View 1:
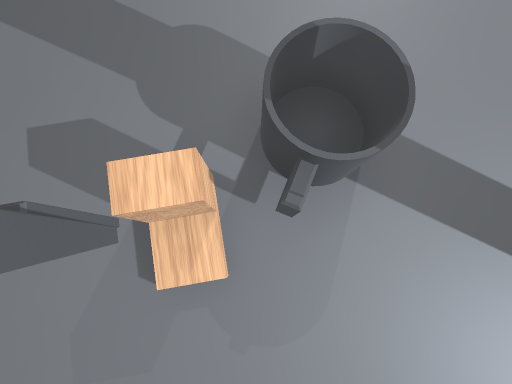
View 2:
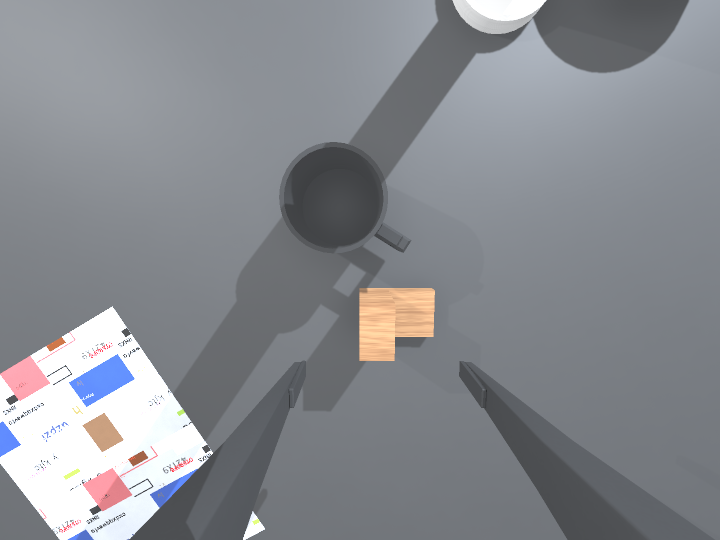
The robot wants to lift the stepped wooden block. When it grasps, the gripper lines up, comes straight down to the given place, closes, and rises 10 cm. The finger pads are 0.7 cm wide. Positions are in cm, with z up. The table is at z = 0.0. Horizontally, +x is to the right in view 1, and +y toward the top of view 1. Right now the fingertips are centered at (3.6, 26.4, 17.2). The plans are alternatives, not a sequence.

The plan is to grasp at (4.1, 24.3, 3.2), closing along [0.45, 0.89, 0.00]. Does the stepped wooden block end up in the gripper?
No

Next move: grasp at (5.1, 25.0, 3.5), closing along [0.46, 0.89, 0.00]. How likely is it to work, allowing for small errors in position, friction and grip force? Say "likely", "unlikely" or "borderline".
unlikely

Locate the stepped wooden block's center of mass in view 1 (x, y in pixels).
(176, 206)
